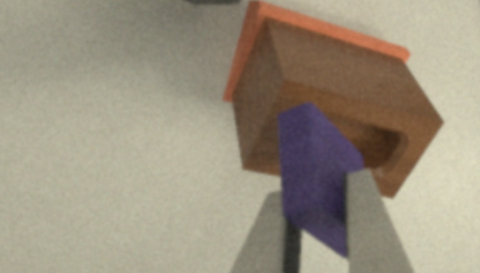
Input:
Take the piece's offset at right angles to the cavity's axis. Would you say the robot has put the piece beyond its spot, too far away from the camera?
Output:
No
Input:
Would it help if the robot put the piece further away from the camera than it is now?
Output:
Yes
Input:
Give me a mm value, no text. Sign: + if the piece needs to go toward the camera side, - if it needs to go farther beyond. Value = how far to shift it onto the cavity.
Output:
-15.2
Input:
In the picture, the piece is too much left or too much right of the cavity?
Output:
Too much left
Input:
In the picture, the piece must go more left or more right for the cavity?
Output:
More right
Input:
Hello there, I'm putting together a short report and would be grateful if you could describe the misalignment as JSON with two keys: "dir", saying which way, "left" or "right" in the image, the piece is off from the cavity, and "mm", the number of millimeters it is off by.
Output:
{"dir": "left", "mm": 4.9}
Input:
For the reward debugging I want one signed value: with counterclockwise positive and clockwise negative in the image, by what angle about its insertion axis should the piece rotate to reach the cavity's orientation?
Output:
34.0°
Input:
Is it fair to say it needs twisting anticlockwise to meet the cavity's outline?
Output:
Yes
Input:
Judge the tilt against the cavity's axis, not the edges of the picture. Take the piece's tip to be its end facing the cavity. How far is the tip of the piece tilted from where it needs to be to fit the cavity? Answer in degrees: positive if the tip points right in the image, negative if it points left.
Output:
+11.4°
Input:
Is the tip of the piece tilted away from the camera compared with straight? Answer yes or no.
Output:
no
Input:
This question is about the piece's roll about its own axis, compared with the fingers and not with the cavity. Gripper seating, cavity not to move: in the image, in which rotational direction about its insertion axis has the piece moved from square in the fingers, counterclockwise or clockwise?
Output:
Counterclockwise
